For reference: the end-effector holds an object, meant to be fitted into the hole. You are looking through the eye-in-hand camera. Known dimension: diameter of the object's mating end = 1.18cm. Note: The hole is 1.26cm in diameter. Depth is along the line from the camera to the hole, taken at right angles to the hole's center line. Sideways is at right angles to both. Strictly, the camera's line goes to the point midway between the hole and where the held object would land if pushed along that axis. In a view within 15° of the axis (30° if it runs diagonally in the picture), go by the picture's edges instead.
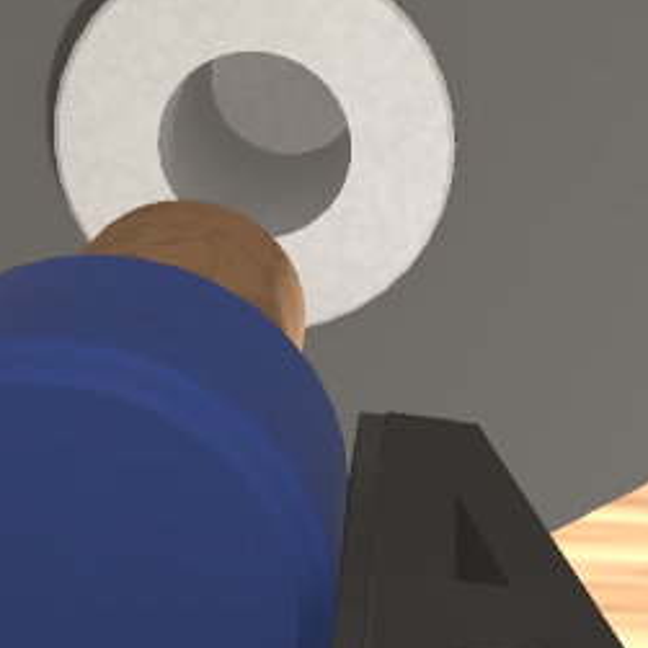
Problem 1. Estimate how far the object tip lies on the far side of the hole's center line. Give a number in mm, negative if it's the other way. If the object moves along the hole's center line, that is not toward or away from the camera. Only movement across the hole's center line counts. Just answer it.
1.5
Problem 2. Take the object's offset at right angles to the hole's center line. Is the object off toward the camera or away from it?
away
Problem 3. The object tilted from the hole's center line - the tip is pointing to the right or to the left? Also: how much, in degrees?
0°
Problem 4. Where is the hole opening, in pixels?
(254, 147)
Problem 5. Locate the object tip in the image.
(188, 312)
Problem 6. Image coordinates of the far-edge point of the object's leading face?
(141, 409)
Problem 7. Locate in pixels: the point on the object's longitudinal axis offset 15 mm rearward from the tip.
(122, 454)
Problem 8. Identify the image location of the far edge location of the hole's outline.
(215, 229)
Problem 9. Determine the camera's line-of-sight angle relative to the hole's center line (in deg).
15
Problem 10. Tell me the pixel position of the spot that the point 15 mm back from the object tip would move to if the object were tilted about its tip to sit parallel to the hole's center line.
(122, 454)
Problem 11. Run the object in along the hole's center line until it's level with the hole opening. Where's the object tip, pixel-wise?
(253, 170)
